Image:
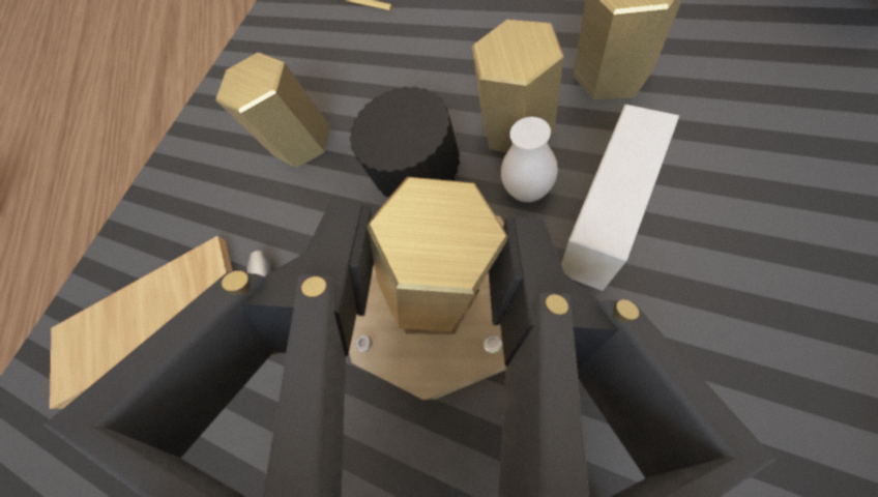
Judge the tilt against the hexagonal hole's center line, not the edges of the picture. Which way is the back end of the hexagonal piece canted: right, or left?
It's canted right.
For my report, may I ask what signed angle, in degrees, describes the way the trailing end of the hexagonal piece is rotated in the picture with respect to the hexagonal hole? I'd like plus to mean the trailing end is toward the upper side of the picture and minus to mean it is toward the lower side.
+2.8°
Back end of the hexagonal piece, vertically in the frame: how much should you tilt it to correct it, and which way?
2.8°, down
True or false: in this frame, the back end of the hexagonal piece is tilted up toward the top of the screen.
True
